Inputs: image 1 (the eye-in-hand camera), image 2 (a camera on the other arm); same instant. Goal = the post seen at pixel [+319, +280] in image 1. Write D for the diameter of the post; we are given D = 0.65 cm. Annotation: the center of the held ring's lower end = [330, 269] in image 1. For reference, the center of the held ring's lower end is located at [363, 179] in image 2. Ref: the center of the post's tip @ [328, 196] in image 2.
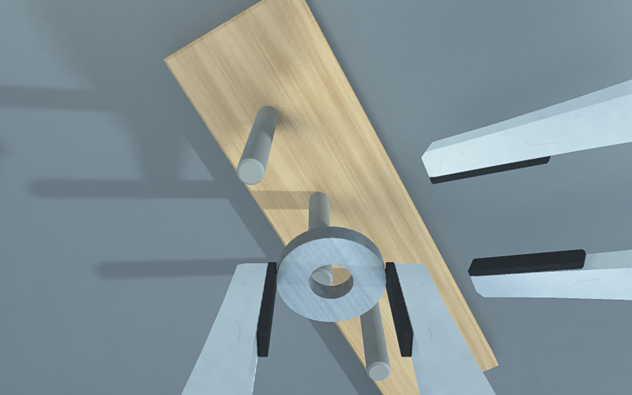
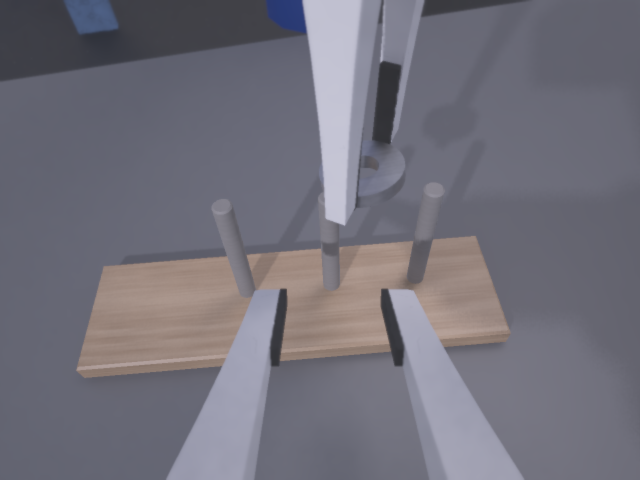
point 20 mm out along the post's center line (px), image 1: [320, 330]
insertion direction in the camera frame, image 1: [0.00, -0.40, 0.92]
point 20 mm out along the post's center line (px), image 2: [326, 146]
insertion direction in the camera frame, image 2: [0.04, 0.62, 0.78]
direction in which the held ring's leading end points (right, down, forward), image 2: [0.17, 0.67, 0.72]
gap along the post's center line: 14.2 mm
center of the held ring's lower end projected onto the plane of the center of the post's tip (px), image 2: [361, 213]
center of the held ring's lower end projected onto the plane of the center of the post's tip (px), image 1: [329, 238]
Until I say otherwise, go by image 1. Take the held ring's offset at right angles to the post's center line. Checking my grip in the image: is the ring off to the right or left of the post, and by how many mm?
Right, 2.6 mm
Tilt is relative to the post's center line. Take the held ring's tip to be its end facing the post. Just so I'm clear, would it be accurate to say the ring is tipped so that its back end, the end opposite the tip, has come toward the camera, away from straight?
No
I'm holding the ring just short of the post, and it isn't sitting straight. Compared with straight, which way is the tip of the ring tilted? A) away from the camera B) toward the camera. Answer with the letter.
B
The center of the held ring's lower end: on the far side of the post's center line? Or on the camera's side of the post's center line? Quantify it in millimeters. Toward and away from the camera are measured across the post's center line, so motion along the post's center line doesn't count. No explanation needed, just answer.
camera's side, 11.7 mm
